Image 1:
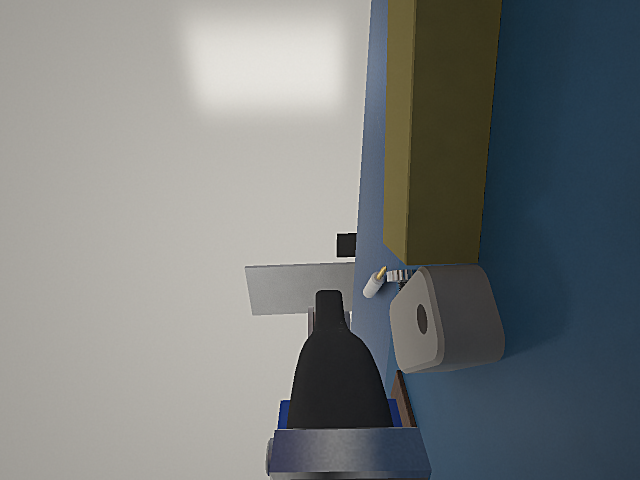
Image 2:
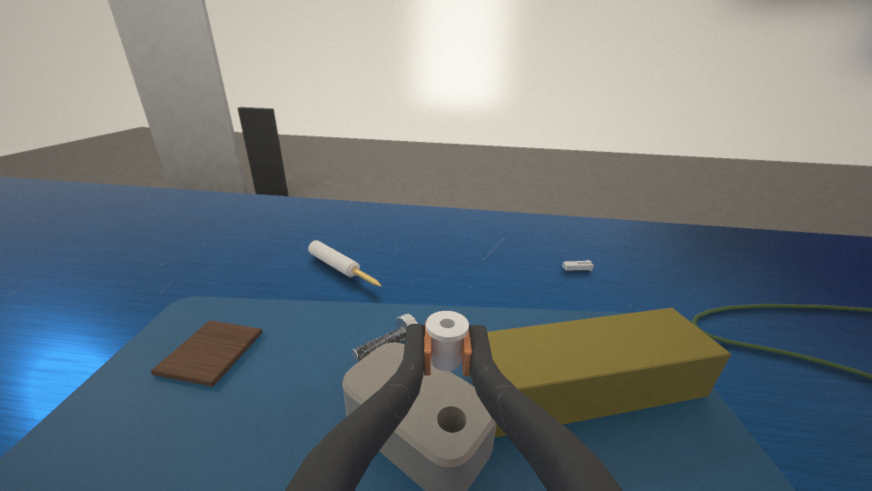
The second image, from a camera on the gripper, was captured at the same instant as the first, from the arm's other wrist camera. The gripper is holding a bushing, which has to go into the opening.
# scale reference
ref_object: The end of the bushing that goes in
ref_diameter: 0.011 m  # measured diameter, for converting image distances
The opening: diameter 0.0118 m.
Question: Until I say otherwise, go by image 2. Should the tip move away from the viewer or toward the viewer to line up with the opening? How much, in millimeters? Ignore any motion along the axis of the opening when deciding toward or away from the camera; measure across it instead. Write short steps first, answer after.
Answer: Image 2: tip at (445,360), opening at (451,419)
Image 1: tip at (349,324), opening at (421,319)
Let g be the gap along the axis, d the offset away from image 2's camera, and s the offset to the right in image 2
s ≈ -3.8 mm
In image 2 it looks 19.2 mm out along the axis: 0.6 g + 0.8 d + 0.02 s = 19.2
In image 1 it looks 28.5 mm out along the axis: 0.95 g + 0.23 d - 0.23 s = 28.5
Solving: g = 28.4 mm, d = 2.8 mm
=> 2.8 mm toward
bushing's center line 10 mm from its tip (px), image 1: (324,324)
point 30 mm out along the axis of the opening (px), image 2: (455,363)
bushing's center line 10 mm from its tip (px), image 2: (446,338)
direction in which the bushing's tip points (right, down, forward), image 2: [-0.03, 0.90, 0.43]
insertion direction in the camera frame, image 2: [-0.03, 0.88, 0.47]
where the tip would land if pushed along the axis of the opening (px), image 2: (442,412)
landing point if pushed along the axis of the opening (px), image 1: (418,321)
